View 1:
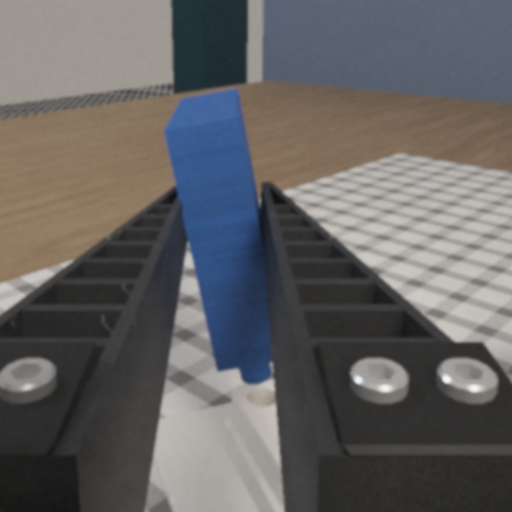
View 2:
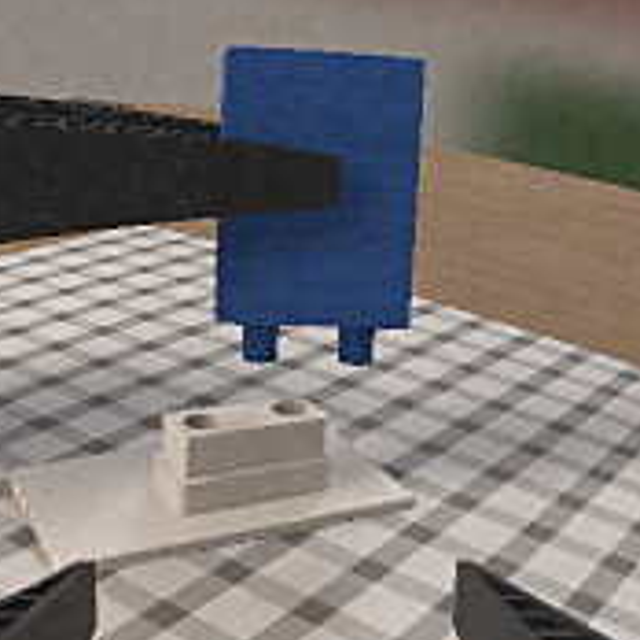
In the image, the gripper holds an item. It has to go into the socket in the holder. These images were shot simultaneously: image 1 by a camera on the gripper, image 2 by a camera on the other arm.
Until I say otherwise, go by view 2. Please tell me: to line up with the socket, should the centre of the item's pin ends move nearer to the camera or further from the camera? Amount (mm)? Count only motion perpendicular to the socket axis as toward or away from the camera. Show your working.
View 2: lower end at (307, 361), socket at (246, 415)
View 1: lower end at (255, 353), socket at (279, 421)
Let g be the gap along the axis, d the offset away from view 2's camera, and s the offset to the right in view 2
s ≈ 13.4 mm
In view 2 it looks 13.6 mm out along the axis: 0.91 g + 0.41 d - 0.01 s = 13.6
In view 1 it looks -7.1 mm across the axis (right is positive): -1.0 d + 0.06 s = -7.1
Solving: g = 11.5 mm, d = 7.9 mm
Answer: nearer, 7.9 mm
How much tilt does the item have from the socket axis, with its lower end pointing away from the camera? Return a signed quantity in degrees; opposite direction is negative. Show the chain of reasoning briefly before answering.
If it were straight, the item would be seen about 69° from end-on
It's seen about 80° from end-on
Its top leans 80 - 69 = 11° further from the camera, so its lower end points nearer to the camera
Answer: -11
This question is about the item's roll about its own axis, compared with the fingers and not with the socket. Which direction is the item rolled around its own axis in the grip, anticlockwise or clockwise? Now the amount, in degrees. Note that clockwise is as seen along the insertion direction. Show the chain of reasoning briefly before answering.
Across its lower end, its midline runs from (242, 360) to (371, 363)
Square in the fingers, that would run from (242, 360) to (371, 363)
So it's rolled about 0°
Answer: 0°
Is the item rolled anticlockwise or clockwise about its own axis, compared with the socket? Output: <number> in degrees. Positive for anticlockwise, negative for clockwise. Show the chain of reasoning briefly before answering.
Across its lower end, its midline runs from (242, 360) to (371, 363)
Matched to the socket, that would run from (248, 364) to (362, 358)
So it's rolled about 21° clockwise
Answer: -21
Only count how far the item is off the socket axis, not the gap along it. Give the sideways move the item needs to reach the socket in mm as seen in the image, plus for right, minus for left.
-13.4 mm
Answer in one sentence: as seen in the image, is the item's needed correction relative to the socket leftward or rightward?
Its needed correction is leftward.
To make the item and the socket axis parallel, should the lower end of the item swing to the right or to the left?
left
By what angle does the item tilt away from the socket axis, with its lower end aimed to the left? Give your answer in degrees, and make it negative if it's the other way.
-2
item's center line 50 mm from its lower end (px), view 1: (222, 188)
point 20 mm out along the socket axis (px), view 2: (251, 334)
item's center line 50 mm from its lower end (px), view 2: (317, 150)
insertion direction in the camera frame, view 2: [-0.08, 0.86, 0.51]
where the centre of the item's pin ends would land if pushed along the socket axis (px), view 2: (303, 406)
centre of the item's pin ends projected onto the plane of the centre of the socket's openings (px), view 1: (255, 389)
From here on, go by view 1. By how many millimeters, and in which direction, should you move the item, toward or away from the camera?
14.0 mm toward the camera
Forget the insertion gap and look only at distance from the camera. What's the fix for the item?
Move it toward the camera.
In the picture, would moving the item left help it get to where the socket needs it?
No
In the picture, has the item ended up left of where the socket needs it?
Yes
